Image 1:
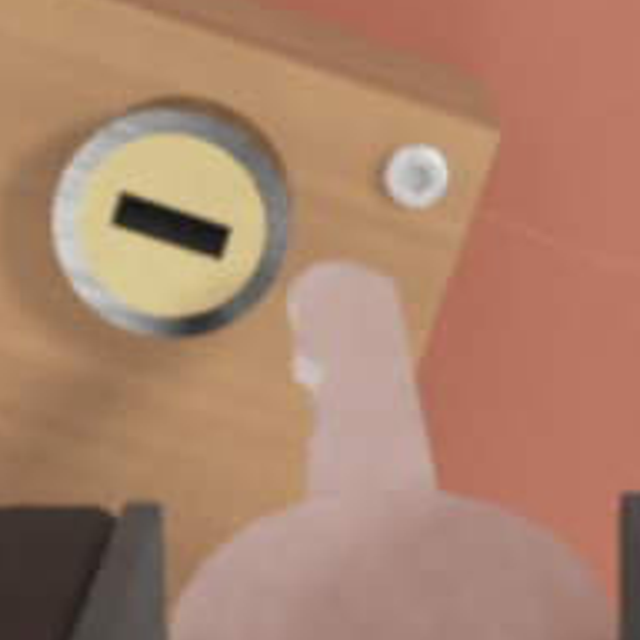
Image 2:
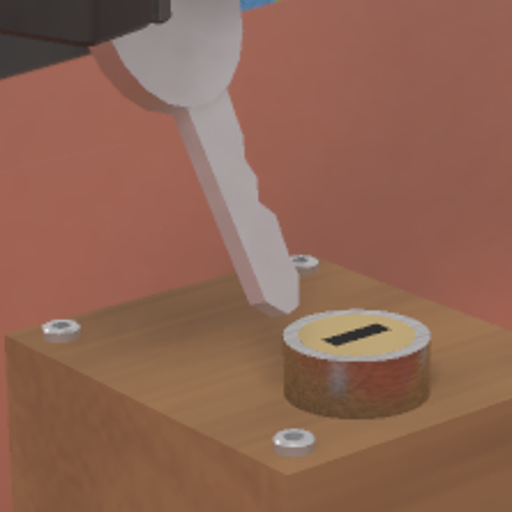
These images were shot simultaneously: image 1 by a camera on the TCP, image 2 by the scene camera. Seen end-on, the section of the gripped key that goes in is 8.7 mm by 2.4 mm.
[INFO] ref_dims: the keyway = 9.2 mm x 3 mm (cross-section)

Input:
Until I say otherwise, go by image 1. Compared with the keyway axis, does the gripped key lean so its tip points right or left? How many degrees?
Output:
Left, 7 degrees
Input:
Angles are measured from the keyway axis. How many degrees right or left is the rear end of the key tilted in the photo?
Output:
7° right.
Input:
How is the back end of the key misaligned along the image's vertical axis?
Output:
Tilted down
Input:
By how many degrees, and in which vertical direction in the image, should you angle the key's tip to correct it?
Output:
20° down
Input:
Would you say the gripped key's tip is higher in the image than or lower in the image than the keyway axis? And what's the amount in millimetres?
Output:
Lower, 2.5 mm
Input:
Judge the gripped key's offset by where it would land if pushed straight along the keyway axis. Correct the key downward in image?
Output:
No
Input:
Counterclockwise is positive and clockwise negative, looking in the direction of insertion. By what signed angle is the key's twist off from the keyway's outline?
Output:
+20°
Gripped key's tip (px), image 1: (332, 275)
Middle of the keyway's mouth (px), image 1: (171, 226)
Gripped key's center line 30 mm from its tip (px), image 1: (376, 543)
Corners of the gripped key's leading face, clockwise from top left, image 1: (314, 263), (349, 261), (349, 287), (315, 289)
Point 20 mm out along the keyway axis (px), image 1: (138, 288)
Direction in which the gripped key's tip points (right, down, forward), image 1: [-0.15, -0.55, 0.82]
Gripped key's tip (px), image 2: (285, 311)
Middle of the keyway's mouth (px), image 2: (356, 334)
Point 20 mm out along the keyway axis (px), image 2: (356, 180)
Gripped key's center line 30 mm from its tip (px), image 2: (191, 79)
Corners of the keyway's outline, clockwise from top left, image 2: (320, 340), (376, 323), (392, 329), (336, 346)
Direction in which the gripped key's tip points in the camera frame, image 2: [0.37, 0.91, 0.19]
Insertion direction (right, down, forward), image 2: [0.01, 0.96, 0.29]
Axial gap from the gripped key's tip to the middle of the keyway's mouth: 6.7 mm
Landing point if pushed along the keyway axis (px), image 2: (286, 363)
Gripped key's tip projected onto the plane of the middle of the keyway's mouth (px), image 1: (334, 255)
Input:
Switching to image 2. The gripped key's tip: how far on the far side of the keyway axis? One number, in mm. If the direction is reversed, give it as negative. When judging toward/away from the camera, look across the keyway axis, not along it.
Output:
-9.7
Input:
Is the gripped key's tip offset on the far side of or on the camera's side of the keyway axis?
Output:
Camera's side
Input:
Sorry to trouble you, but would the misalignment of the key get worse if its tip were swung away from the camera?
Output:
No
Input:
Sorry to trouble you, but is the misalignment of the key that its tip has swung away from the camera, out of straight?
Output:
No
